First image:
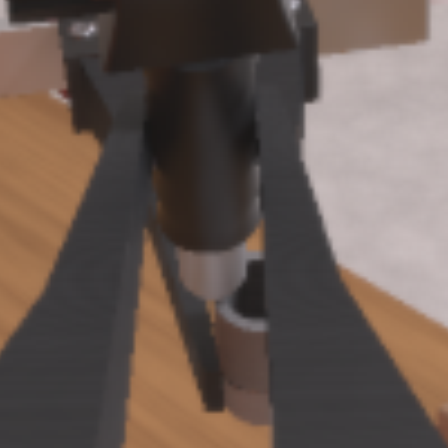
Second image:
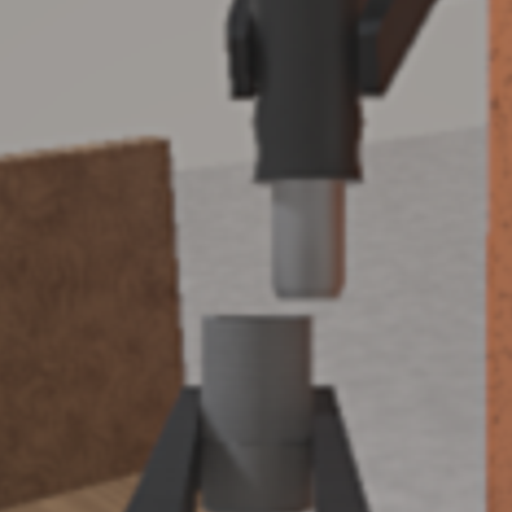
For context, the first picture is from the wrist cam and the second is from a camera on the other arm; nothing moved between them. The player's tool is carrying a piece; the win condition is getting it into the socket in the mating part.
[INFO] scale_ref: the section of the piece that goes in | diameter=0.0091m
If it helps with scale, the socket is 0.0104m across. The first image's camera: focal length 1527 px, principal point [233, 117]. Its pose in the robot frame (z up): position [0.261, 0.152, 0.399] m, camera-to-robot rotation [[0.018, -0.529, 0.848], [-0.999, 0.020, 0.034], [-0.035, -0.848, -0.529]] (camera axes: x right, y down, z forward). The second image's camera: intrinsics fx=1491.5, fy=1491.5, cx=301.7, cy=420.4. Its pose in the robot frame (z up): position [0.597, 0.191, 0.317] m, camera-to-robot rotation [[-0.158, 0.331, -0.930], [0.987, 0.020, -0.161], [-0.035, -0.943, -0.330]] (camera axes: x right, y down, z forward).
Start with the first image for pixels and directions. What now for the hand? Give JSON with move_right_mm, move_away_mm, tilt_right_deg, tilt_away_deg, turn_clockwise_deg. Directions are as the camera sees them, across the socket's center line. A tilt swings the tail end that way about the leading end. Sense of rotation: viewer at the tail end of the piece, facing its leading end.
{"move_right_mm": 6.4, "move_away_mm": -0.8, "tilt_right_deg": 0, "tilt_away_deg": 0, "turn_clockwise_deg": 0}
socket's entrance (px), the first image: [261, 289]
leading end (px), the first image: [213, 278]
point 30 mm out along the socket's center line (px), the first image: [256, 141]
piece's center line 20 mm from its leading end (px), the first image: [207, 181]
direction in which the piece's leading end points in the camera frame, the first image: [0.03, 0.68, 0.73]
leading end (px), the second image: [308, 299]
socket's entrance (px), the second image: [257, 316]
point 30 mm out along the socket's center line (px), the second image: [256, 66]
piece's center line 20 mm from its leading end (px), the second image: [308, 132]
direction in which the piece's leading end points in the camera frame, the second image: [0.00, 1.00, 0.08]
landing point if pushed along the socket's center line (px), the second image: [308, 316]
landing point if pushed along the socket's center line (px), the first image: [214, 287]
